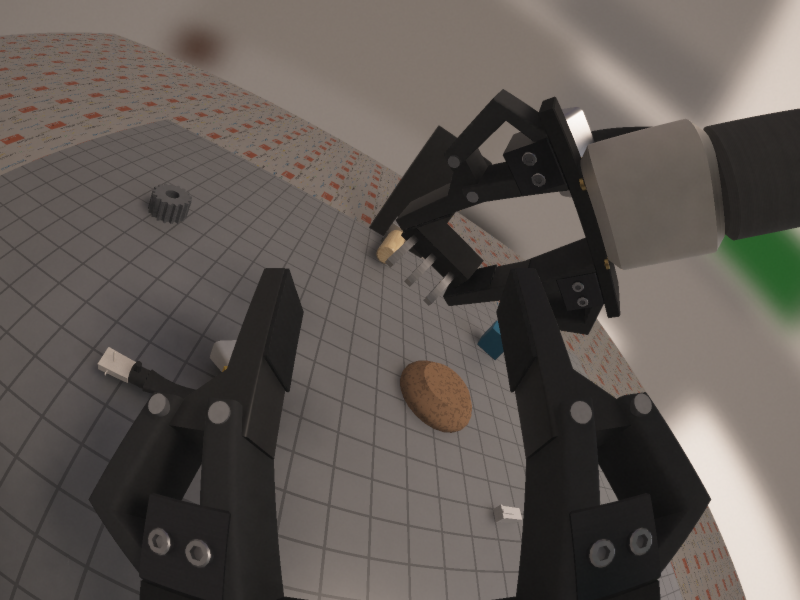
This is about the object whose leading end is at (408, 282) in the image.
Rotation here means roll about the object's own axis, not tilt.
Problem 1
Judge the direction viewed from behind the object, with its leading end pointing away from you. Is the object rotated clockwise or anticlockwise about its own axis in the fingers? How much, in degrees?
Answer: 25.3° clockwise
